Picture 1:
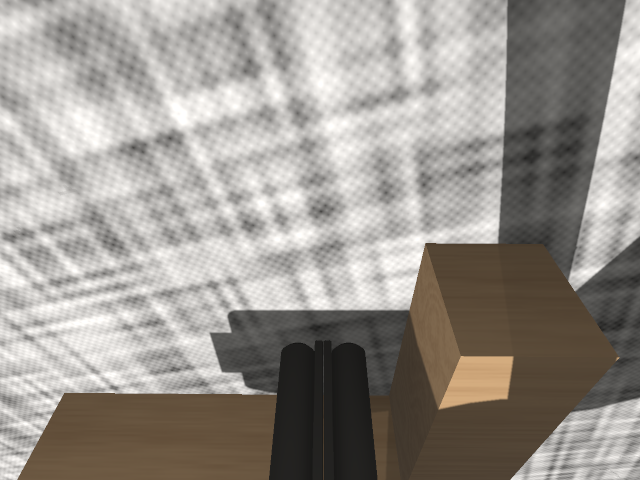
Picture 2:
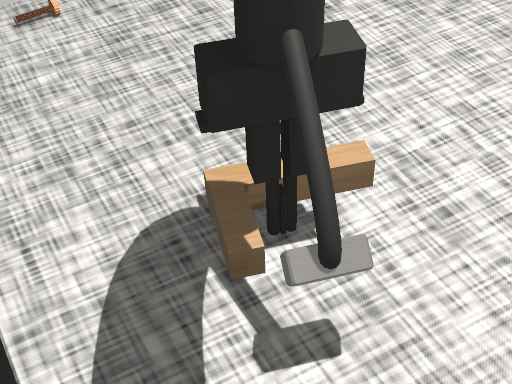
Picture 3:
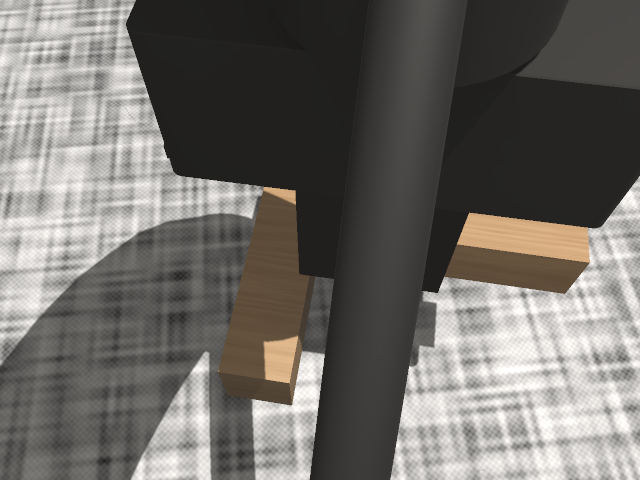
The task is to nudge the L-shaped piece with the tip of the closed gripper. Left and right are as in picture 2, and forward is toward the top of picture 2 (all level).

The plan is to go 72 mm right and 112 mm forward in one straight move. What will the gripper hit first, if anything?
The L-shaped piece
